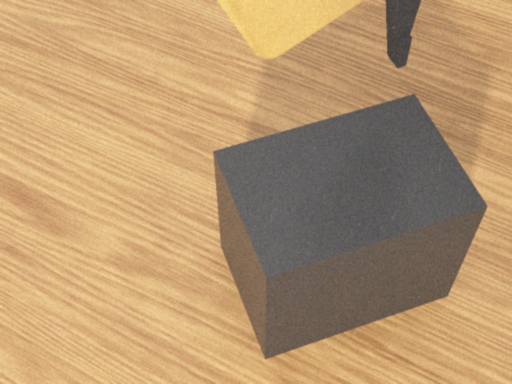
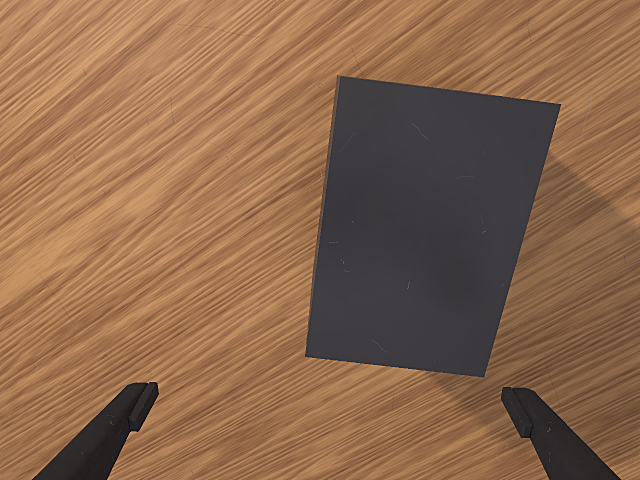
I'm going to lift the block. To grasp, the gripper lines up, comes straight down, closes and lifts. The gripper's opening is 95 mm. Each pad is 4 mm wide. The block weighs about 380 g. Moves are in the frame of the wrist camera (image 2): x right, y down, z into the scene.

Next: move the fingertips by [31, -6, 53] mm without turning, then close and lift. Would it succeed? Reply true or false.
false

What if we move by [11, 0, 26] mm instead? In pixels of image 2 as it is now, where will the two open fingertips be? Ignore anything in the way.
[218, 362] and [503, 366]

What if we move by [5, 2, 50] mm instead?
[216, 350] and [463, 353]
